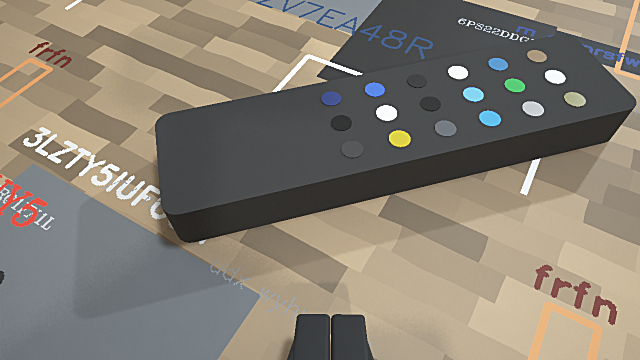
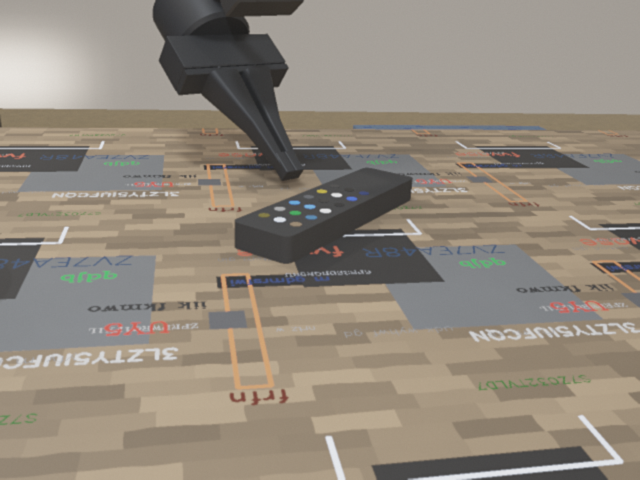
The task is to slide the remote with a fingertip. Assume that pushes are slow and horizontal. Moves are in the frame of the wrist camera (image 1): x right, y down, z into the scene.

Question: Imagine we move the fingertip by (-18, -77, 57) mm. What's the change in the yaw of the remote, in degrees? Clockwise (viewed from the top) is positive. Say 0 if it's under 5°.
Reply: 37
